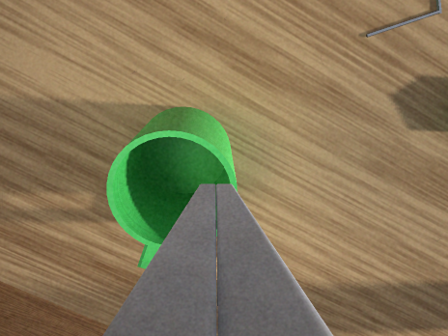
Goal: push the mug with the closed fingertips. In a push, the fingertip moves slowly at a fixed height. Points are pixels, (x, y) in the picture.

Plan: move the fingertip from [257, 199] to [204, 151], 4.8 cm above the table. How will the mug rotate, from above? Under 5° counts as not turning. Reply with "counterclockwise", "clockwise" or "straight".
counterclockwise
